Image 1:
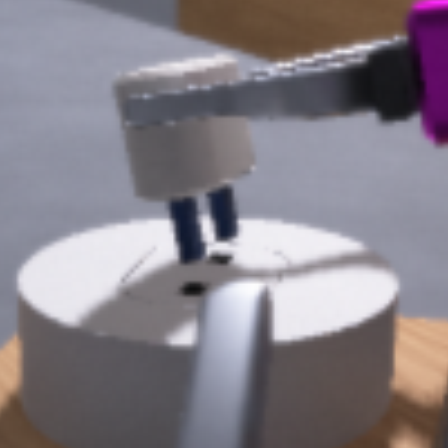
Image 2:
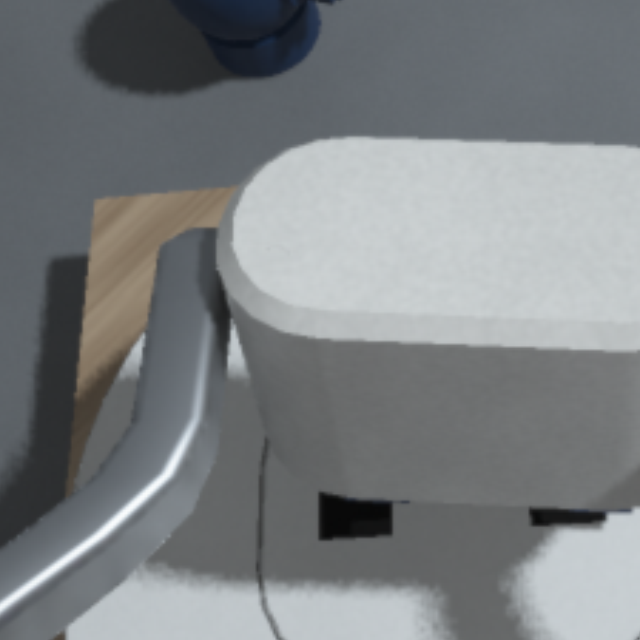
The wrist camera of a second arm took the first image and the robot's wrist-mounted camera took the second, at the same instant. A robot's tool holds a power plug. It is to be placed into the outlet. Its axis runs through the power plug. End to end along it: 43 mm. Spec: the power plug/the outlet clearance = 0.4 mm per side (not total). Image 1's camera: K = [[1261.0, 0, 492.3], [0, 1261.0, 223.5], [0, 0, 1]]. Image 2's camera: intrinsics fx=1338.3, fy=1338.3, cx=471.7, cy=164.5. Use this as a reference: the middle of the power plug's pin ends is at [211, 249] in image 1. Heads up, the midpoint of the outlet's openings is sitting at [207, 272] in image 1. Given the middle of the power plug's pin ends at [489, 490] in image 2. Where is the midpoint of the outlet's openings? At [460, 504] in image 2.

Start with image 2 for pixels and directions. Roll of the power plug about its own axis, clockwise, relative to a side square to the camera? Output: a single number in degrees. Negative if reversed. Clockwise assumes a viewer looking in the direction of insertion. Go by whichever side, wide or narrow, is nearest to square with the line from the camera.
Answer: 5.1
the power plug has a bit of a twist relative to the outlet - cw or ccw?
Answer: cw
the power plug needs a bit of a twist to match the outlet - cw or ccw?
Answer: ccw
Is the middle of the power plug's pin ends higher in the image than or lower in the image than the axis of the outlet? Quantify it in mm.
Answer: higher, 0.2 mm
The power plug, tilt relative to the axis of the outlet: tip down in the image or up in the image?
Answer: down
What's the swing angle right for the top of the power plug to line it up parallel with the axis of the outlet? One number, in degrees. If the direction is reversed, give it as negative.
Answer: -5.1
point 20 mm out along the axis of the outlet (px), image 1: [208, 189]
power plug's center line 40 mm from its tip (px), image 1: [178, 79]
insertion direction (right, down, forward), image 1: [-0.08, 0.95, 0.30]
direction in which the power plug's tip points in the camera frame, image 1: [0.15, 0.97, 0.19]
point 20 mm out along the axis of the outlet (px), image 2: [432, 454]
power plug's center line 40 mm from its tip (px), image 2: [481, 250]
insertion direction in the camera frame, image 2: [0.12, 0.45, 0.89]
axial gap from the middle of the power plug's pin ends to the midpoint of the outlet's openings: 4.5 mm
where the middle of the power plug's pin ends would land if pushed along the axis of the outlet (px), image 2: [494, 501]
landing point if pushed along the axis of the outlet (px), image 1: [211, 267]
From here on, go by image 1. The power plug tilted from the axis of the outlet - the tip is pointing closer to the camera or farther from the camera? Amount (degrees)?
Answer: closer, 9.1°
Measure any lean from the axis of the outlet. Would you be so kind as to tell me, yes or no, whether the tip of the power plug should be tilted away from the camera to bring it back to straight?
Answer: Yes
